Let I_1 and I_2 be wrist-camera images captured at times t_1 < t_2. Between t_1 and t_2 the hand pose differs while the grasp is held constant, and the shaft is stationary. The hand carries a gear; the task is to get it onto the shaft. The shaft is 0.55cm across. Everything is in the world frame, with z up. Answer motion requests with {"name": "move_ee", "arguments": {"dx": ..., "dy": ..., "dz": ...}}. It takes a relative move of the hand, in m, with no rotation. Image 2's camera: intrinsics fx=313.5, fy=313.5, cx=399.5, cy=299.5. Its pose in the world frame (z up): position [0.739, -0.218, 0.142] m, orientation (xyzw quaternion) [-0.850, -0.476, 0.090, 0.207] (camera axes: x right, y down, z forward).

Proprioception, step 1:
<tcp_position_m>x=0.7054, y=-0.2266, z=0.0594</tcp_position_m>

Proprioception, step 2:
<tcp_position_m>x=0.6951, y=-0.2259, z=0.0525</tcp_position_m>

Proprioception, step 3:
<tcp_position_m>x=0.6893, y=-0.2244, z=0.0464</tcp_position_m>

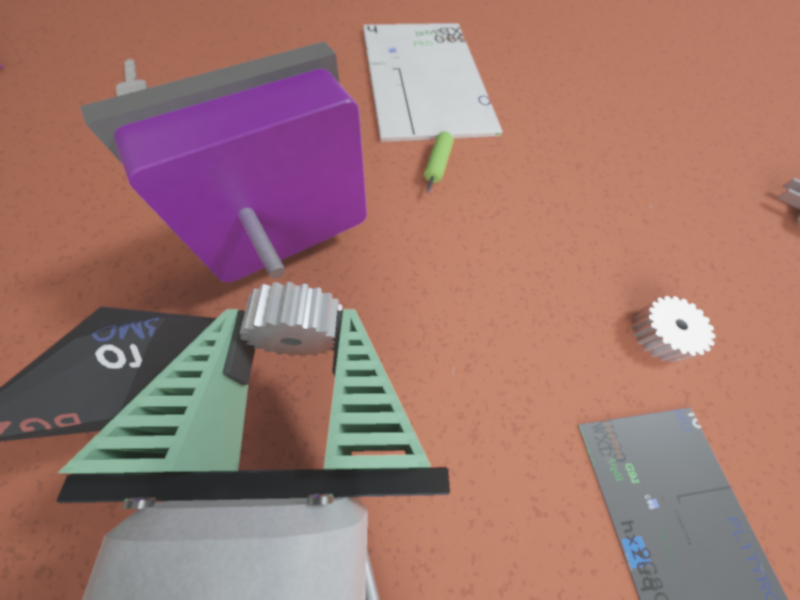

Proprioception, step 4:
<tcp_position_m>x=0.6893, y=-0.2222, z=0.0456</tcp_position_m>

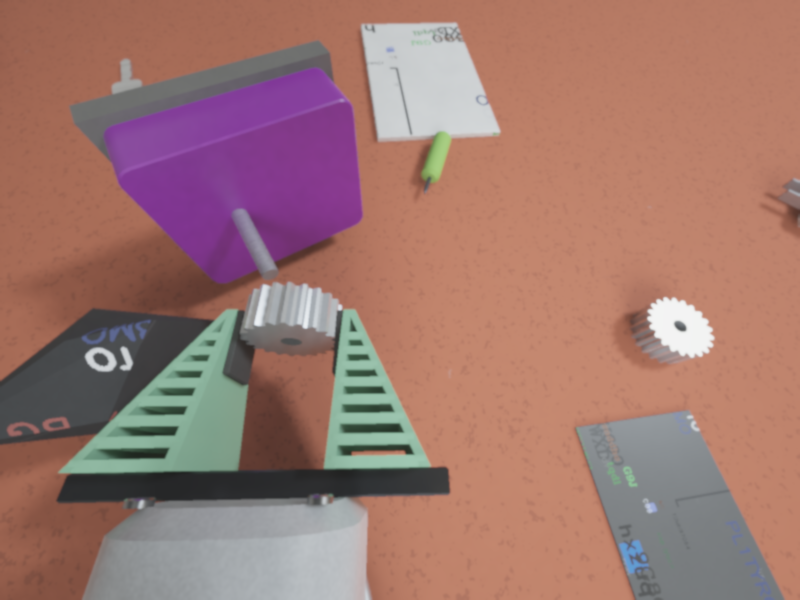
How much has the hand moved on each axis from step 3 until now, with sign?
x=0.0000, y=0.0022, z=-0.0008

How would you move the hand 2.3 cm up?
{"name": "move_ee", "arguments": {"dx": 0.0000, "dy": 0.0000, "dz": 0.0230}}
